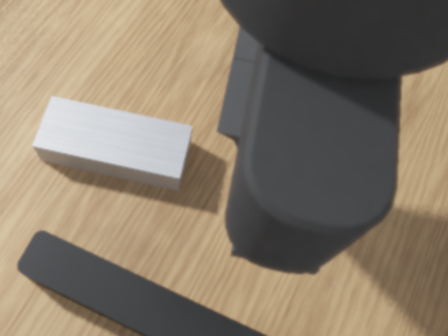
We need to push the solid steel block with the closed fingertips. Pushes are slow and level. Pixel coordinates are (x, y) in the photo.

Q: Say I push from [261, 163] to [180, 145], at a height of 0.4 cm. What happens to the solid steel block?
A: It slides along with almost no turn.
